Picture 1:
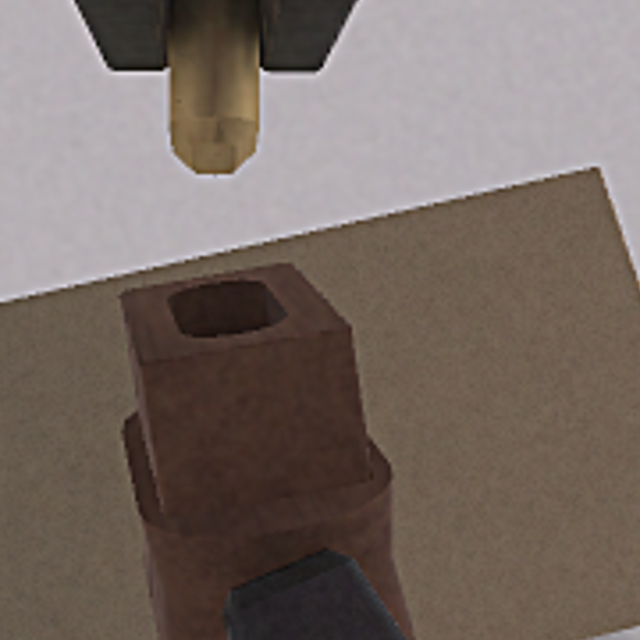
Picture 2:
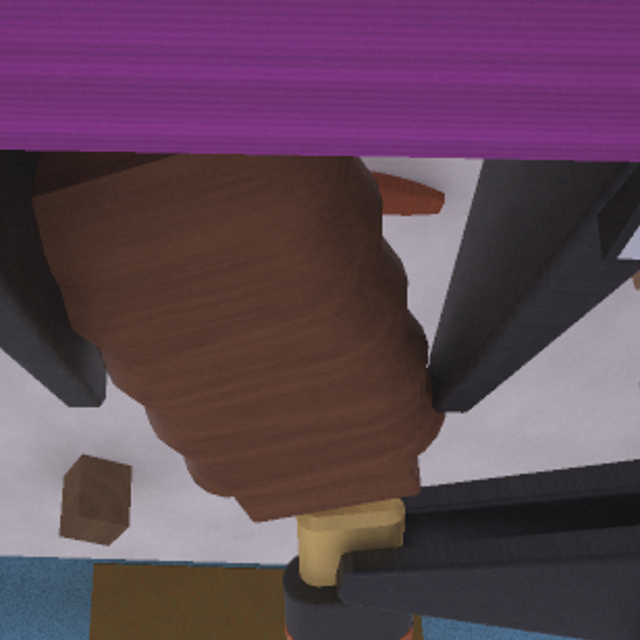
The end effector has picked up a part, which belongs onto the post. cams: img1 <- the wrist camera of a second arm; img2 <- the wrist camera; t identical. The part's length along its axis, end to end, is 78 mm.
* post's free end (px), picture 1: (213, 160)
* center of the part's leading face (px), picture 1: (224, 306)
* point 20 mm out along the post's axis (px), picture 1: (212, 388)
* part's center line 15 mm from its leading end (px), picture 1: (249, 466)
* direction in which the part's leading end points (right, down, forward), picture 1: [-0.15, -0.98, -0.16]
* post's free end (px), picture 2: (350, 506)
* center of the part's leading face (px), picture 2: (332, 466)
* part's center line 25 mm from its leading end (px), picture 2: (288, 386)
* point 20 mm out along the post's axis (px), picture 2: (351, 431)
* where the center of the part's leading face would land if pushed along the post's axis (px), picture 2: (332, 512)
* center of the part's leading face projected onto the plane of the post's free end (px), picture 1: (225, 166)
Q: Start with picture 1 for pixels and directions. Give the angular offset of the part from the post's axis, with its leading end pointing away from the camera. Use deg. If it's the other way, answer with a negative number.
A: -17.0
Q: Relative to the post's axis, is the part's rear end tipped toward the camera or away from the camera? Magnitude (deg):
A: 17.0° away
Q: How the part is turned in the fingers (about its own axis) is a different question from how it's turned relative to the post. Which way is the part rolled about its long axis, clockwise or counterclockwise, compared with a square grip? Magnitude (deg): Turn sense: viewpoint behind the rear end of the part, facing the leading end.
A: 1.4° counterclockwise
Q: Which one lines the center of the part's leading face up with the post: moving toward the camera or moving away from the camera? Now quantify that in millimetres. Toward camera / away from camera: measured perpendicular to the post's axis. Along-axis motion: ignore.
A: 4 mm toward
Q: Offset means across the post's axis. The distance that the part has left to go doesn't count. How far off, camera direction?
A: 4 mm too far from the camera.
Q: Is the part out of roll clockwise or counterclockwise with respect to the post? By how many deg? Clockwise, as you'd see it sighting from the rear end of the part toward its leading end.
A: 5.4° clockwise
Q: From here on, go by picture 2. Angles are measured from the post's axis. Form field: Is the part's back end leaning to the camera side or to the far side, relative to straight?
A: The back end leans 11.5° to the camera side.
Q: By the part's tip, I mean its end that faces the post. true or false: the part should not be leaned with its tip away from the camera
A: true
